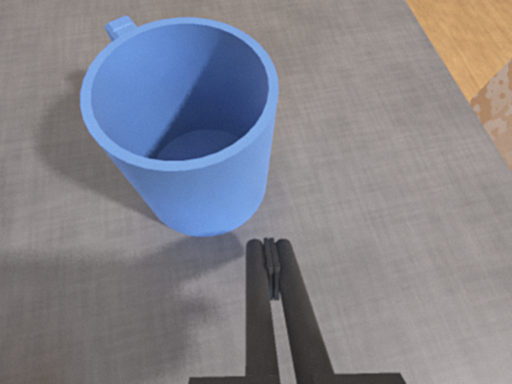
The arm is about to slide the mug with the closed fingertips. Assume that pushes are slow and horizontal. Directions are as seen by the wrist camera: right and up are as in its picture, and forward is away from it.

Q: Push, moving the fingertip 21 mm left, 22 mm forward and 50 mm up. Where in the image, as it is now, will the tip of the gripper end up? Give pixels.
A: [226, 146]

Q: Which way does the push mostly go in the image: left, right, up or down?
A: up

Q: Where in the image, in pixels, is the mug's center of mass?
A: [191, 140]

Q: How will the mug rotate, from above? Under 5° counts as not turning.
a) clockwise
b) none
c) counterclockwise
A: c

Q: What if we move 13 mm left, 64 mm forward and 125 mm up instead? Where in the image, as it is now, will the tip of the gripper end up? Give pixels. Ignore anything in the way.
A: [244, 42]

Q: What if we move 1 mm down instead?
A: [268, 254]

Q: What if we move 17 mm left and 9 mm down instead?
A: [230, 272]

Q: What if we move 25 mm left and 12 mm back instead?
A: [208, 257]
